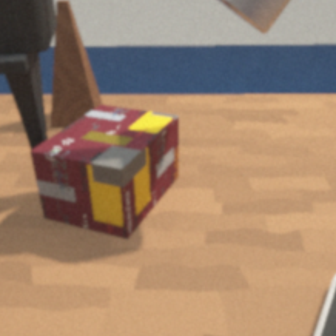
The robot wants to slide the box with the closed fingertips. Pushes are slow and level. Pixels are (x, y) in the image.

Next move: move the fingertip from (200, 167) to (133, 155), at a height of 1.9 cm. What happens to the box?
It slides, and turns counterclockwise by about 30° (seen from above).
